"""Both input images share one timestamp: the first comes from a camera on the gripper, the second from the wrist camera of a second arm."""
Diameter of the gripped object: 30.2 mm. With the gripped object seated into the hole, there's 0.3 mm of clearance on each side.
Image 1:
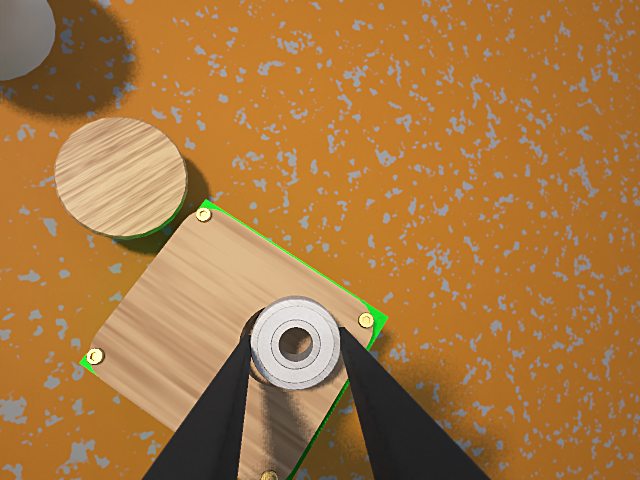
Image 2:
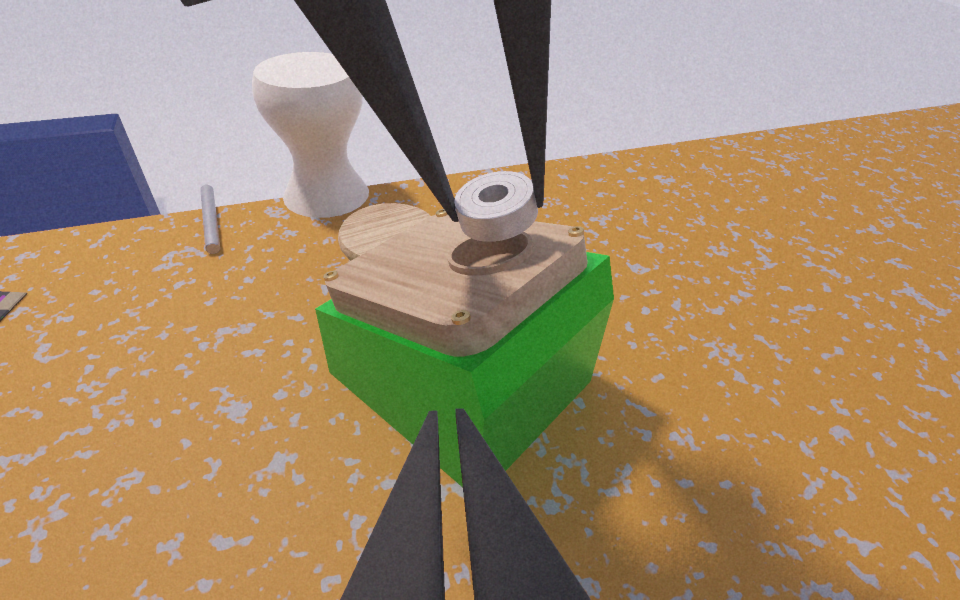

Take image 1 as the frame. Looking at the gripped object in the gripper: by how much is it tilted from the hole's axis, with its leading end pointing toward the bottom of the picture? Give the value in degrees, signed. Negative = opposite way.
-14
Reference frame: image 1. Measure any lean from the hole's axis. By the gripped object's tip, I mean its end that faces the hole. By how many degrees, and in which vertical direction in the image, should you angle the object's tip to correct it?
14° down
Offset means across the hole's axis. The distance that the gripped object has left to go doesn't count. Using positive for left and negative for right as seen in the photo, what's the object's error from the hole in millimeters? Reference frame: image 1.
-5.7 mm
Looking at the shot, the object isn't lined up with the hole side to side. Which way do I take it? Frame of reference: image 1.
Left
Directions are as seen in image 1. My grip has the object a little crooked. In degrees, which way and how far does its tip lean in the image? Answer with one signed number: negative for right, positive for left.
2°
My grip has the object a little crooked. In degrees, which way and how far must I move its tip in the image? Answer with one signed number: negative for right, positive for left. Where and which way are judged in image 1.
-2°
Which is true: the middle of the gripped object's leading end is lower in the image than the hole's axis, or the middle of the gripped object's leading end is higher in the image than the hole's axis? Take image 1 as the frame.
higher
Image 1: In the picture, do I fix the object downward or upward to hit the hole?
Fix it downward in the picture.
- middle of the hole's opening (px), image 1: [279, 344]
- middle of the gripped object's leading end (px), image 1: [295, 338]
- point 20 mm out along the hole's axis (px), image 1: [277, 343]
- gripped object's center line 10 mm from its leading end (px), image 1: [295, 344]
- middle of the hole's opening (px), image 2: [489, 247]
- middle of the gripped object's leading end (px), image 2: [498, 216]
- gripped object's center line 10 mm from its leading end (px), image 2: [493, 194]
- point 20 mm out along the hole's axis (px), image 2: [478, 200]
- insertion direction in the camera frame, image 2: [0.21, 0.85, 0.48]
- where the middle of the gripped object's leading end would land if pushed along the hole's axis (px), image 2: [504, 243]
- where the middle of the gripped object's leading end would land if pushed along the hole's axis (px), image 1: [295, 339]
